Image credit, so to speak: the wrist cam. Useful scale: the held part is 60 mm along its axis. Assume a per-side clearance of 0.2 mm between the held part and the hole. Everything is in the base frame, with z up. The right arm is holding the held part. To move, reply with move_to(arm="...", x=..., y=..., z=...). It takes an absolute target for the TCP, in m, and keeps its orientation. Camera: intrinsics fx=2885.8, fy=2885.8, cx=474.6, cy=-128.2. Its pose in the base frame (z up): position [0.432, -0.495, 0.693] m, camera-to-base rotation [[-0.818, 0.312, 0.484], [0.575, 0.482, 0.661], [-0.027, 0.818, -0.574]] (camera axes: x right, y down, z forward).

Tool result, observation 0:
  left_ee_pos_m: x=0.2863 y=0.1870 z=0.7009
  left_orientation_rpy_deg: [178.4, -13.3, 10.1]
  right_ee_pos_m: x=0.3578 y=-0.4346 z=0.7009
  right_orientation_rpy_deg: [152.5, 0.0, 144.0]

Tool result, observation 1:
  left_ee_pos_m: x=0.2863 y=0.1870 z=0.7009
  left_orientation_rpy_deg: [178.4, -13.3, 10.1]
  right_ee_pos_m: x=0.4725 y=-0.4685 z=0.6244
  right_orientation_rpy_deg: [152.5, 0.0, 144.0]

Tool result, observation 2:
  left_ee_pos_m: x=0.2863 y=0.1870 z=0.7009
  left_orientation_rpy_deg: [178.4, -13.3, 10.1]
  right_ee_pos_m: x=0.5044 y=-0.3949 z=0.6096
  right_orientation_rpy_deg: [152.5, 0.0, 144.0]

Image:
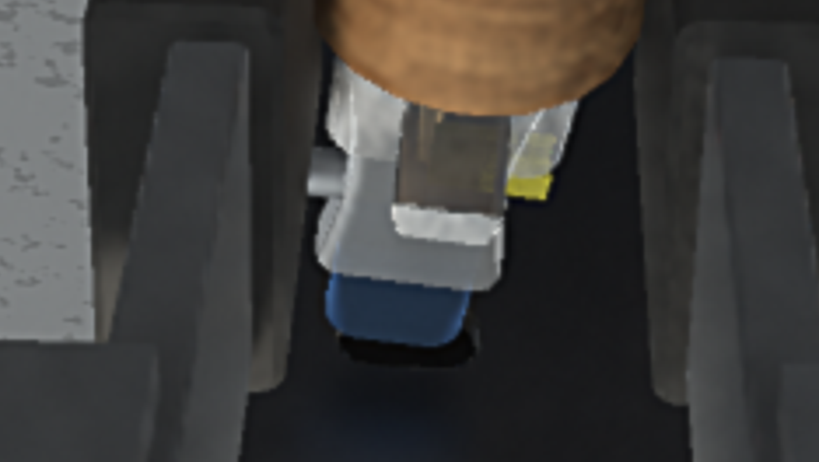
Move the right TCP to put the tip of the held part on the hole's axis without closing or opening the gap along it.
move_to(arm="right", x=0.5035, y=-0.3942, z=0.6079)

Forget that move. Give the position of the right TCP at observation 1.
x=0.4725 y=-0.4685 z=0.6244
